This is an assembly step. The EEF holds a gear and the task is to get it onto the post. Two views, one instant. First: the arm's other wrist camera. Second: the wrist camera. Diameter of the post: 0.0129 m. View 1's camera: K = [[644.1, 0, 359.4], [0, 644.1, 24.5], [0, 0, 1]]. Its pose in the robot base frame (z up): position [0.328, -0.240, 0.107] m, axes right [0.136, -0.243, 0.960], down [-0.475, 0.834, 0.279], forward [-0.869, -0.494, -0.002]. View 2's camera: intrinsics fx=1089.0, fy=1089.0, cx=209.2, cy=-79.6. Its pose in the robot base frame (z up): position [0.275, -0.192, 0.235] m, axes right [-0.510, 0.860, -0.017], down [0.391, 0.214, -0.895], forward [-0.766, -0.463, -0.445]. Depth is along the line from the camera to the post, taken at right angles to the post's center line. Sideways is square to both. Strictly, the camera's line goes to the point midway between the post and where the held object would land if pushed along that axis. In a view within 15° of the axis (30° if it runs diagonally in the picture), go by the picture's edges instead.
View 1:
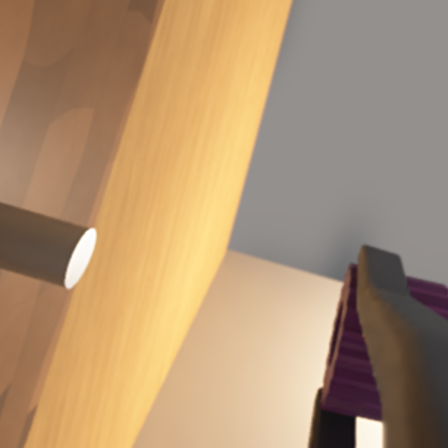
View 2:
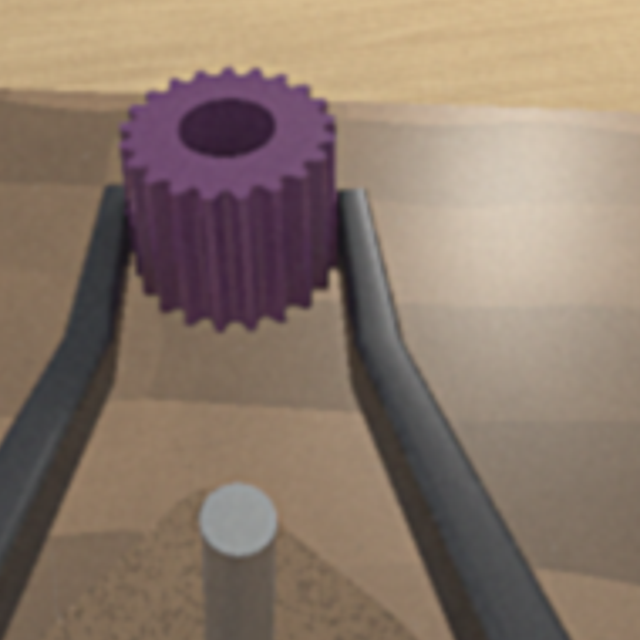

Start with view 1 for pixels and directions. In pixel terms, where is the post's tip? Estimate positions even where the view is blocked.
(81, 258)
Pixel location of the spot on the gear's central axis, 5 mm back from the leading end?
(358, 337)
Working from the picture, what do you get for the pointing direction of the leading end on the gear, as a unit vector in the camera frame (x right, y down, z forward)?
[-0.97, -0.23, -0.01]
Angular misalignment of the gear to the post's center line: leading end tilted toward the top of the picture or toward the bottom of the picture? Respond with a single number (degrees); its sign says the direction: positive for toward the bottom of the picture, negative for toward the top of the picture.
3
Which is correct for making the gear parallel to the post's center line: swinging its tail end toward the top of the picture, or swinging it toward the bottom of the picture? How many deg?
3 degrees down
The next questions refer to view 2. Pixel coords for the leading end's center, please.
(236, 254)
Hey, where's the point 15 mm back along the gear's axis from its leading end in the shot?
(230, 171)
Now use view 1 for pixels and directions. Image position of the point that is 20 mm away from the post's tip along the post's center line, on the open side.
(167, 283)
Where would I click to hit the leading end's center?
(336, 332)
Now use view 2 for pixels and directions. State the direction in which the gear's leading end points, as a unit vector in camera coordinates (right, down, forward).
[0.07, 0.90, 0.43]
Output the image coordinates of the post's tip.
(238, 518)
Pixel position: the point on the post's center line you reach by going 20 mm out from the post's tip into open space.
(237, 437)
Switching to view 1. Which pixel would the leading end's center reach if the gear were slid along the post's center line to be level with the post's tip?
(80, 258)
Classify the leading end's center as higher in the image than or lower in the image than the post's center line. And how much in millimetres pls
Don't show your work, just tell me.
0 mm
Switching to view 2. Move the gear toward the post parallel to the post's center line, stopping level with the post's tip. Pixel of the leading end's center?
(238, 518)
